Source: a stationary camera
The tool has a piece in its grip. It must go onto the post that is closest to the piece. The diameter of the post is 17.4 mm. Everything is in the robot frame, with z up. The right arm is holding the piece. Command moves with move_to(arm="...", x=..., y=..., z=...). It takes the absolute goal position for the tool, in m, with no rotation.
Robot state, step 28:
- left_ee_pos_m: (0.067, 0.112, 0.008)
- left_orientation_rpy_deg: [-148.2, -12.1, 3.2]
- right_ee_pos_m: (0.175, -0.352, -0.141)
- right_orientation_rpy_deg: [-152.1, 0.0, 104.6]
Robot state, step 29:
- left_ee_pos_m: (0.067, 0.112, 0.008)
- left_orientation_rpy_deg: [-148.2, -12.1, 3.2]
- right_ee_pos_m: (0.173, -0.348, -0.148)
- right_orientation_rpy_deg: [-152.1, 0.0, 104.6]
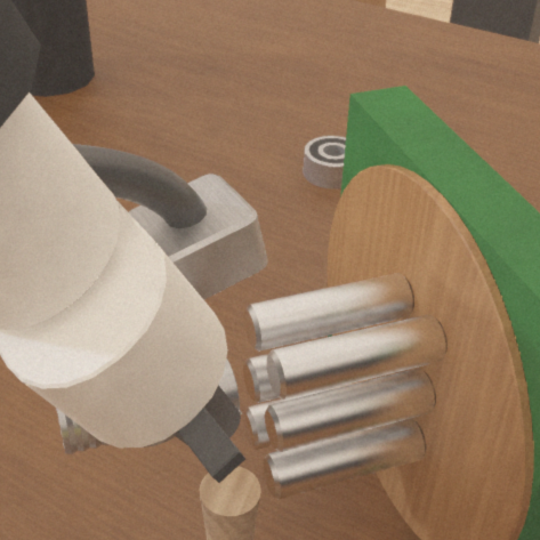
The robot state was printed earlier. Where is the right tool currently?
(0.173, -0.348, -0.148)
